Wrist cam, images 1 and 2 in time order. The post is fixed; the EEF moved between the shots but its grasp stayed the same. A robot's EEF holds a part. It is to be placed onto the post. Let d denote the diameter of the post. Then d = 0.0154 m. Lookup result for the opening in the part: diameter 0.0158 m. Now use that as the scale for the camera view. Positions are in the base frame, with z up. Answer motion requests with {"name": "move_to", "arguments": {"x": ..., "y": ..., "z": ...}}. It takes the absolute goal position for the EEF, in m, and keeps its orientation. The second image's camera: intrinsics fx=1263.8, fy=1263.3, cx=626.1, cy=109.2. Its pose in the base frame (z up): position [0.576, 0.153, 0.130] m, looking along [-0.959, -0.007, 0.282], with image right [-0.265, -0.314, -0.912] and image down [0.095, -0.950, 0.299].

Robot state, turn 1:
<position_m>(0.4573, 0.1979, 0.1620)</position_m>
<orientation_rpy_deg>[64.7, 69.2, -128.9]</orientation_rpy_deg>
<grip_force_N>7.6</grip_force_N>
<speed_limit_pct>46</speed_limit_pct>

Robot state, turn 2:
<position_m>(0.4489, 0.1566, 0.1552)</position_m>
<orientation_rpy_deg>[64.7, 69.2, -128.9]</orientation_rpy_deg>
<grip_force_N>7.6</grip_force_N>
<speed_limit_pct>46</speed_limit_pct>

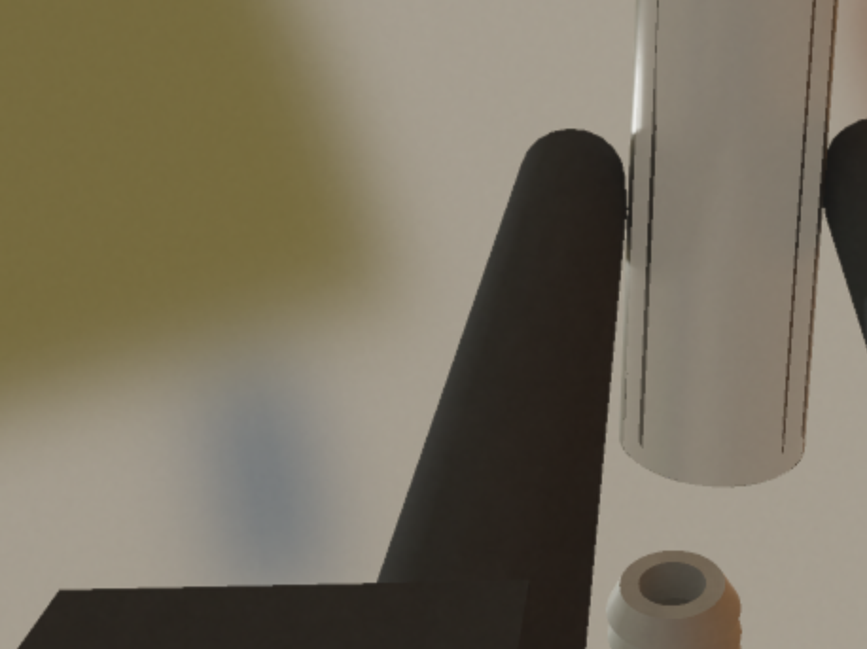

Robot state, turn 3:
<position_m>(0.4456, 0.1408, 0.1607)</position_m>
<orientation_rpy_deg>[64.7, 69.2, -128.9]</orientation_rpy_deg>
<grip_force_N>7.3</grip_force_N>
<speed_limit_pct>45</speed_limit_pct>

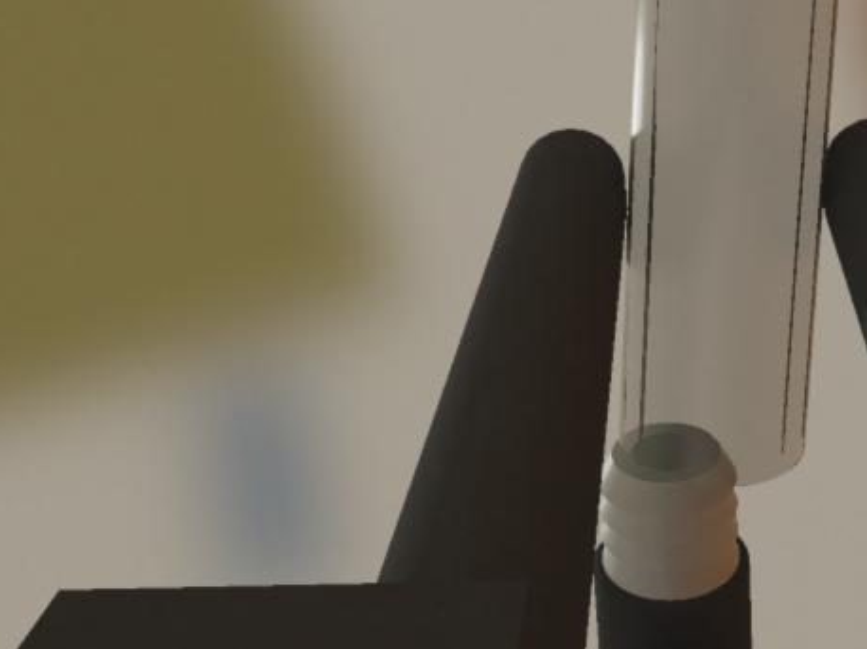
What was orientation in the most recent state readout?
[64.7, 69.2, -128.9]

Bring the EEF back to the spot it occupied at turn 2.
{"name": "move_to", "arguments": {"x": 0.4489, "y": 0.1566, "z": 0.1552}}

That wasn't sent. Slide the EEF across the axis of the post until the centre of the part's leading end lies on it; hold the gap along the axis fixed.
{"name": "move_to", "arguments": {"x": 0.4467, "y": 0.1422, "z": 0.1654}}
